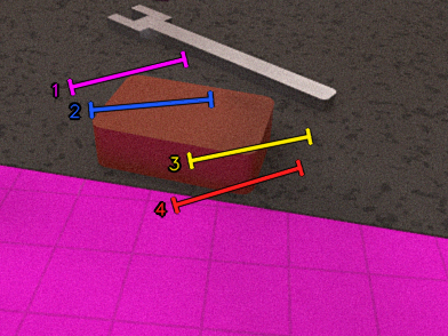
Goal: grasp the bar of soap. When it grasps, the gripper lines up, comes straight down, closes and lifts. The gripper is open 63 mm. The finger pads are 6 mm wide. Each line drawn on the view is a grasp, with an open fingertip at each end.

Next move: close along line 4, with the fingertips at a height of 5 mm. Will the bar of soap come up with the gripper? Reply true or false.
false
